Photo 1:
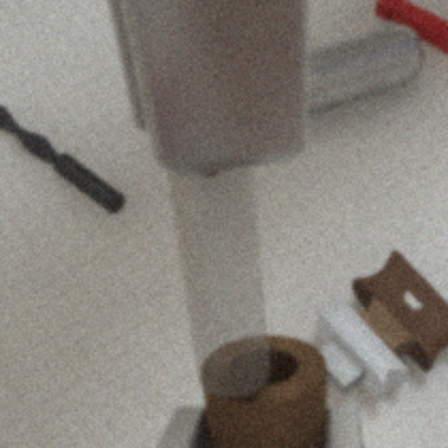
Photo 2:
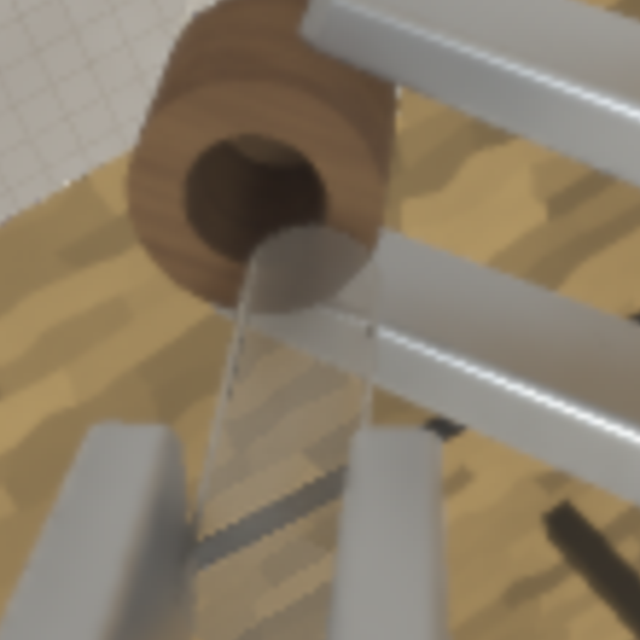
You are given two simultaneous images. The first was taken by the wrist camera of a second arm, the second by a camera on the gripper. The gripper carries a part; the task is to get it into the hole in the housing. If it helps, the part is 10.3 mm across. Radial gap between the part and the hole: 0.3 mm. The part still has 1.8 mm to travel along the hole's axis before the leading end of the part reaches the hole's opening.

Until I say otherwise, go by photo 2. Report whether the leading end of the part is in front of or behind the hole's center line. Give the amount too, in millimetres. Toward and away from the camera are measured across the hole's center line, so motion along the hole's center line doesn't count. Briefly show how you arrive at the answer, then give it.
Photo 2: leading end at (315, 280), hole at (255, 201)
Photo 1: leading end at (234, 378), hole at (263, 366)
Let g be the gap along the axis, d the offset away from photo 2's camera, and s the offset to the right in photo 2
s ≈ 5.6 mm
In photo 2 it looks 4.5 mm out along the axis: 0.46 g + 0.89 d - 0.04 s = 4.5
In photo 1 it looks -1.4 mm out along the axis: 0.84 g - 0.54 s = -1.4
Solving: g = 1.9 mm, d = 4.3 mm
Answer: behind, 4.3 mm
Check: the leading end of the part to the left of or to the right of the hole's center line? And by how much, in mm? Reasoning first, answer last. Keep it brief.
Leading end at (315, 280), hole at (255, 201)
Gap along the axis ≈ 1.8 mm
Pushed straight in, it lands at (317, 268)
Its miss has a component of 74.3 px to the right
Scale that way ≈ 13.37 px/mm
Offset = 74.3 / 13.37 = 5.6 mm
Answer: right, 5.6 mm
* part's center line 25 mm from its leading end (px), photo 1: (215, 212)
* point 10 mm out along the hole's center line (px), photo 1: (258, 308)
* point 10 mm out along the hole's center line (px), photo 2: (239, 265)
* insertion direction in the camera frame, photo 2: [0.01, -0.57, 0.82]
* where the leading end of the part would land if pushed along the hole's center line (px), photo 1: (235, 389)
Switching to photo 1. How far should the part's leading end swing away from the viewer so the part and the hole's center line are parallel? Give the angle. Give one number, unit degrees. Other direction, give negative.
0
